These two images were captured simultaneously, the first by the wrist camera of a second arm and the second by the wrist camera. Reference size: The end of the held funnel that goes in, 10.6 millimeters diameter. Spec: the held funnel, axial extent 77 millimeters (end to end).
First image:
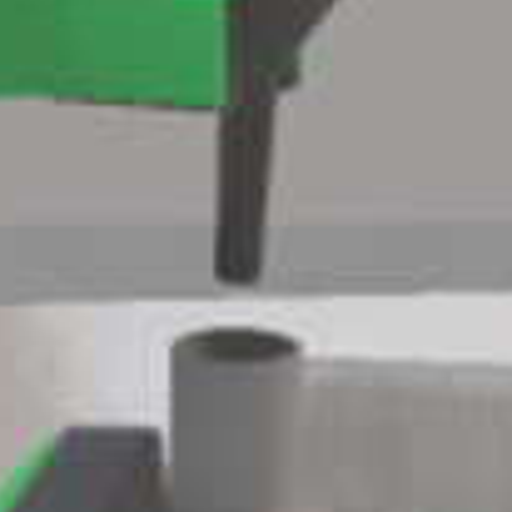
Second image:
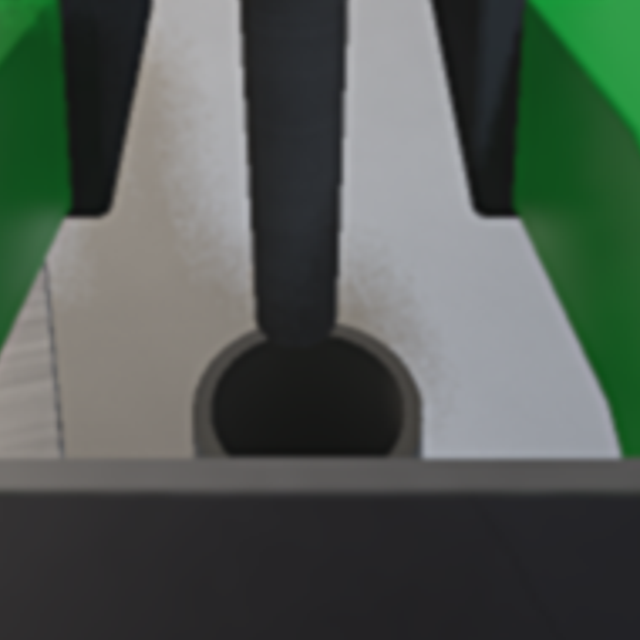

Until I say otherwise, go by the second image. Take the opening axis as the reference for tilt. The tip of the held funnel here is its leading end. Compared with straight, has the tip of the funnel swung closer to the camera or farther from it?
closer
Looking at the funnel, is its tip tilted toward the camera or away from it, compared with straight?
toward
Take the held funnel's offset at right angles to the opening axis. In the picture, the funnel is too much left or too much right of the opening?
Too much left
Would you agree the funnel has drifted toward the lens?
Yes
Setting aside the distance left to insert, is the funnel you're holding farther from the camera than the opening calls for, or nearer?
Nearer
